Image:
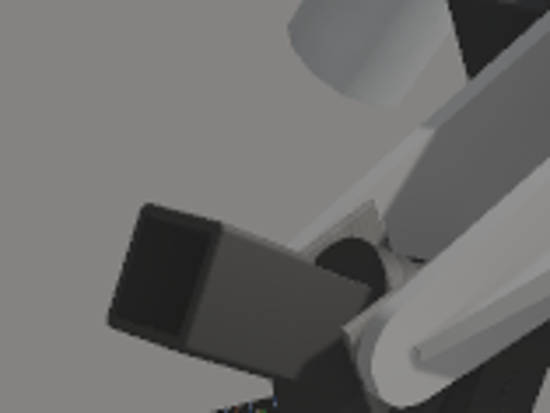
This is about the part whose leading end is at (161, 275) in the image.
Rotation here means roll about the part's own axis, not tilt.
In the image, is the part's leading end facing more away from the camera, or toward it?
Toward
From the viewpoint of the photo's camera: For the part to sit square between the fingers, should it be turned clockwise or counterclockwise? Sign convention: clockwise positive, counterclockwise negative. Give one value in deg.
+6.5
